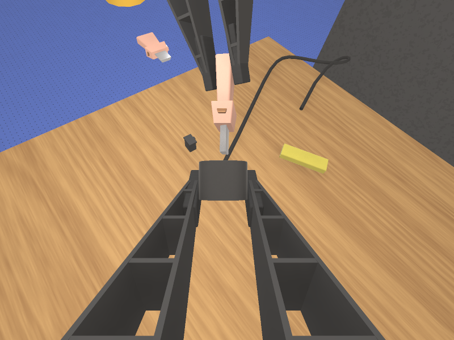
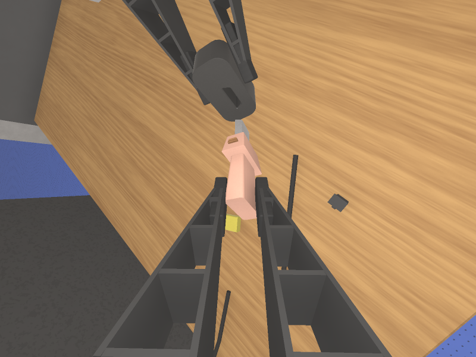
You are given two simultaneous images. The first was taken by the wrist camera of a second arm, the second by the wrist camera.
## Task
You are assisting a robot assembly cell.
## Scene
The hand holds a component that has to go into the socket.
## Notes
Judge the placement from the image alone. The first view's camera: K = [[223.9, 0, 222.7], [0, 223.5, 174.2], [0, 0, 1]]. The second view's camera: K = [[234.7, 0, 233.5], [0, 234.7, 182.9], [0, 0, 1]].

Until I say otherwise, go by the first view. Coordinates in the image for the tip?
(224, 153)

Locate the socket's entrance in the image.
(219, 164)

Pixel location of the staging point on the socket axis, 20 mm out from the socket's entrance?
(219, 130)

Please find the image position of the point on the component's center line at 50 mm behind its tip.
(225, 78)

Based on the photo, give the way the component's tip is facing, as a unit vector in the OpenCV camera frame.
[-0.02, 1.00, -0.04]

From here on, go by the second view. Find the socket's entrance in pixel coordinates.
(232, 97)

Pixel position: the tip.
(242, 127)

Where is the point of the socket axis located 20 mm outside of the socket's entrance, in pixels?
(232, 120)

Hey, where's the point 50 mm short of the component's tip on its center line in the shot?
(243, 194)

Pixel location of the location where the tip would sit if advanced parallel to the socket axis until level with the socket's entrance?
(242, 117)

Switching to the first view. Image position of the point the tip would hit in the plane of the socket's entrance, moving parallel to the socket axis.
(224, 166)

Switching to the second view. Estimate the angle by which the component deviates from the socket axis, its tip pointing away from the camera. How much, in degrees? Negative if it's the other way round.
-1

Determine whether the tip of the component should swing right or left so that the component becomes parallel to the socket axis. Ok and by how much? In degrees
left, 1 degree

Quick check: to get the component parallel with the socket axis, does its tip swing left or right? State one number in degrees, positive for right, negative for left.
-1

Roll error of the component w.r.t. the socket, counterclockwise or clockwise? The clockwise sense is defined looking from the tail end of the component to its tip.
clockwise

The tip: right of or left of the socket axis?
right

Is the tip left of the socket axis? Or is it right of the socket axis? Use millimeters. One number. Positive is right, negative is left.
6

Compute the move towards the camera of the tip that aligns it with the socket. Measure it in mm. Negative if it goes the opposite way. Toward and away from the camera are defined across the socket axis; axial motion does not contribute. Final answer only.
16

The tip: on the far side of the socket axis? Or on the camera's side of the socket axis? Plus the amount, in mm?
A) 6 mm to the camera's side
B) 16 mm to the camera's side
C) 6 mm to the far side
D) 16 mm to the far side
D

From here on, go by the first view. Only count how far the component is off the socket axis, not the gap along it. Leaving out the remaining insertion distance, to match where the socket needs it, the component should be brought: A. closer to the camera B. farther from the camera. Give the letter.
A

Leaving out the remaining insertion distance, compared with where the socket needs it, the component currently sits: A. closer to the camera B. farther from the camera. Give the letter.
B
